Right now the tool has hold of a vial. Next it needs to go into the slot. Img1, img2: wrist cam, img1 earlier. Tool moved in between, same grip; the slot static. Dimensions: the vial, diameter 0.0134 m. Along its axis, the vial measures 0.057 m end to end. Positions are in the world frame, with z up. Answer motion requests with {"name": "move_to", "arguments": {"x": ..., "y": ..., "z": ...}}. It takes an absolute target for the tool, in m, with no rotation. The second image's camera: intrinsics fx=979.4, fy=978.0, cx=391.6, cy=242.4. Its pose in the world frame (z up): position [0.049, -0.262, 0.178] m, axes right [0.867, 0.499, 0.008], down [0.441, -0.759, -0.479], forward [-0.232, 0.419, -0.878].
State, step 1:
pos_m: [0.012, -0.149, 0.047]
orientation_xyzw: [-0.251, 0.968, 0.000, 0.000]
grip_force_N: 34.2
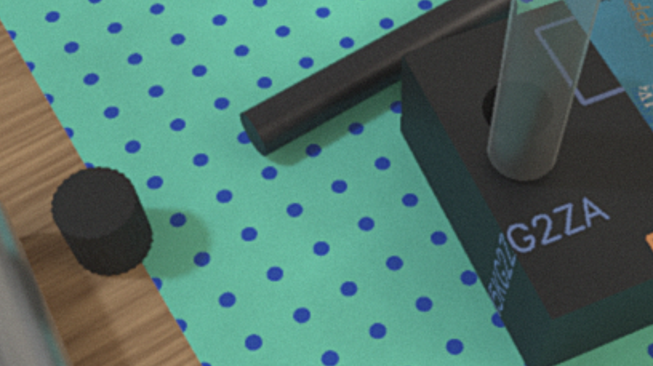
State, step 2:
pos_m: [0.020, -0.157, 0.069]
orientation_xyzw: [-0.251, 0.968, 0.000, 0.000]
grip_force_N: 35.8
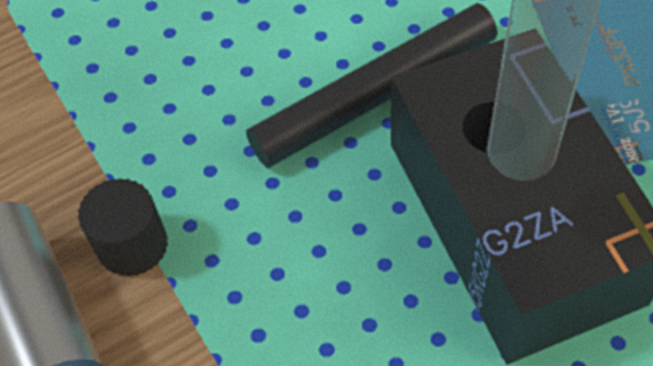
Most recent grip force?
35.8 N
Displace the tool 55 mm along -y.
{"name": "move_to", "arguments": {"x": 0.020, "y": -0.212, "z": 0.069}}
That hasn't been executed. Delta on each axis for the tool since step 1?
[0.008, -0.008, 0.022]
